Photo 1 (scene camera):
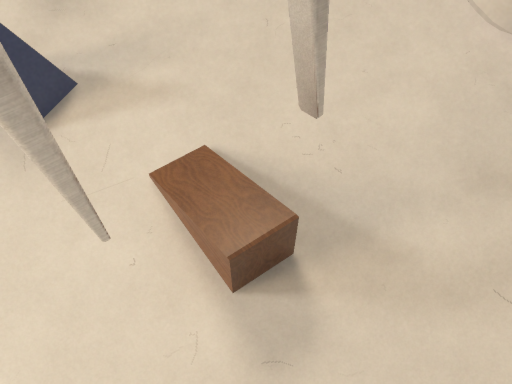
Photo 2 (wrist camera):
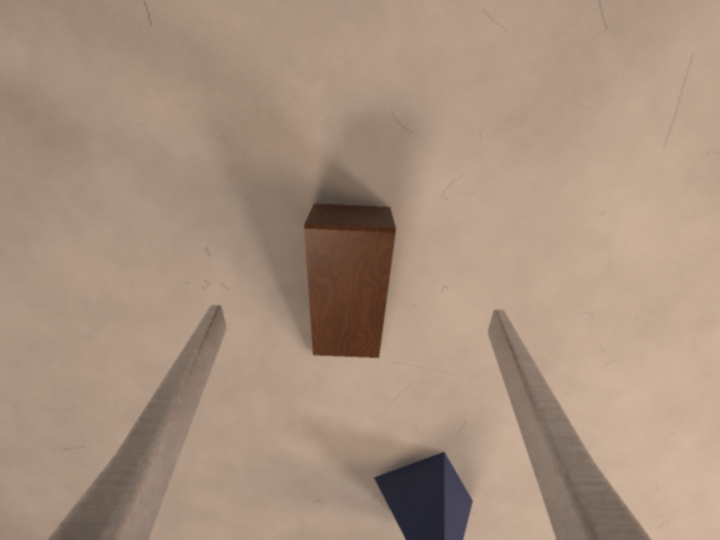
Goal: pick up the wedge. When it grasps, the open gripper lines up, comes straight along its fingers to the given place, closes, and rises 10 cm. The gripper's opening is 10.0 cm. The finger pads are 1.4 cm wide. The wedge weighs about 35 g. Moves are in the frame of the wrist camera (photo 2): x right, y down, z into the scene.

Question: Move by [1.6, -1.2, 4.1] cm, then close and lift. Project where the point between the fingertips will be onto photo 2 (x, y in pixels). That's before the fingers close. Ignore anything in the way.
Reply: [390, 282]

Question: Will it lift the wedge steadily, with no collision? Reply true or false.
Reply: true

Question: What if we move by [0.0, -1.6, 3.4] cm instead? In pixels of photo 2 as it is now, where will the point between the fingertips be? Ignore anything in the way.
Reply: [357, 274]
